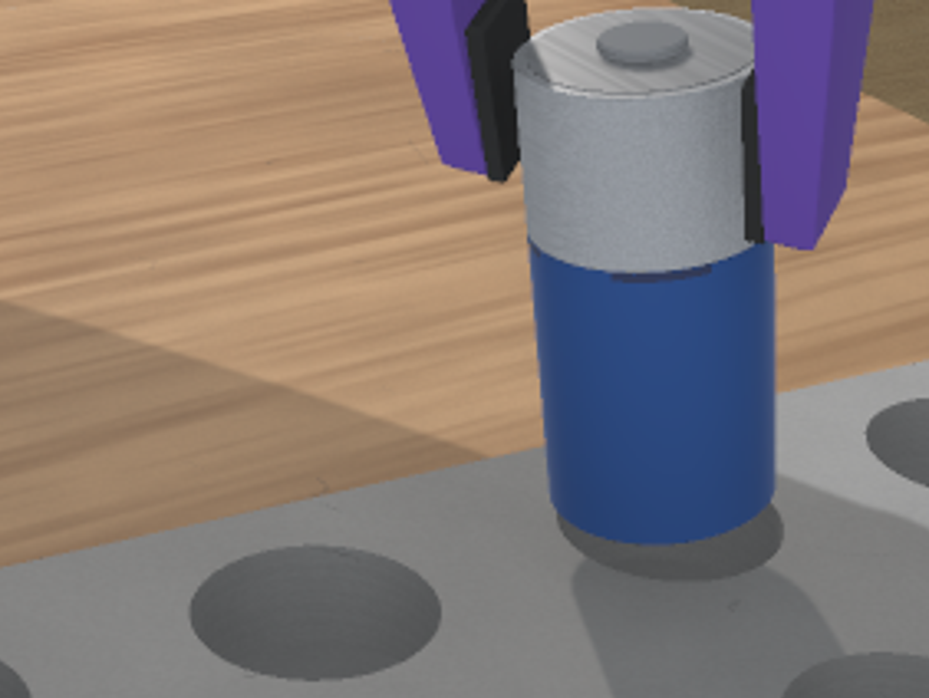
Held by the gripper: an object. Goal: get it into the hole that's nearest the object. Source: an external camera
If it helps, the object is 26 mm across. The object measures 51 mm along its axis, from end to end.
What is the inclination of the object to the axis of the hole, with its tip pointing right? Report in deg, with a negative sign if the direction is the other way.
7
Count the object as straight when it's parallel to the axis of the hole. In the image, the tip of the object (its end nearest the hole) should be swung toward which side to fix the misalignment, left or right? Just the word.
left
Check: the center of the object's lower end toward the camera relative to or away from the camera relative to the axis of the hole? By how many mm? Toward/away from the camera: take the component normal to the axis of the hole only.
6 mm toward
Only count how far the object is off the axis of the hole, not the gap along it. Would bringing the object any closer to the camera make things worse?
Yes
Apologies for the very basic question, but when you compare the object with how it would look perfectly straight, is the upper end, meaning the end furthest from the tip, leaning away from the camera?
No
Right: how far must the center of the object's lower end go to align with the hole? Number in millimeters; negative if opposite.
1
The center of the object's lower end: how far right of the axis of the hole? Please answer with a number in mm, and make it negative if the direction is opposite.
-1
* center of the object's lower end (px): [662, 486]
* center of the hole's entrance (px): [670, 521]
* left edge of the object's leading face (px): [549, 488]
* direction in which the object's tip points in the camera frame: [0.05, 0.78, 0.62]
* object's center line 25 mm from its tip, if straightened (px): [682, 281]
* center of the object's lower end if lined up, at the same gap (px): [676, 464]
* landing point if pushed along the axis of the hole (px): [657, 544]
